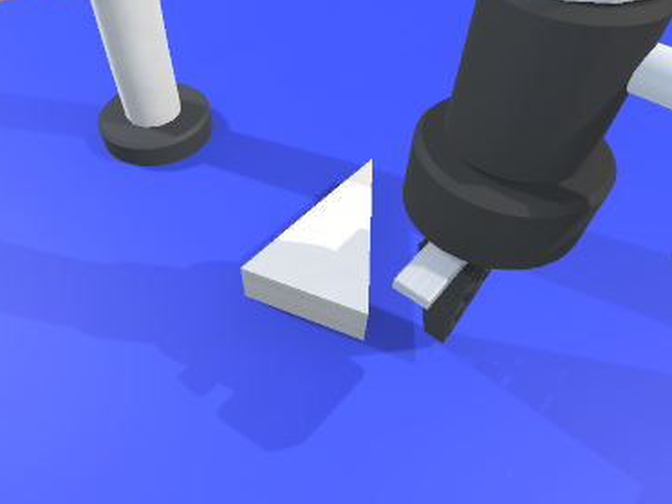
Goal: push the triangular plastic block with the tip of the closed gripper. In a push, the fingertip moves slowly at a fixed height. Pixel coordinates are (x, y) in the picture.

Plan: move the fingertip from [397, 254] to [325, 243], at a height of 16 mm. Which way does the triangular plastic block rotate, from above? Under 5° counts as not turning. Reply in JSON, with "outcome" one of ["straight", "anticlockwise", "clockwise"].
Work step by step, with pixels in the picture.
In the picture, it goes mostly left.
The center of mass is at [328, 254].
The push's line passes above the center of mass.
Pushing left, above the center of mass, turns it counterclockwise.
Answer: {"outcome": "anticlockwise"}
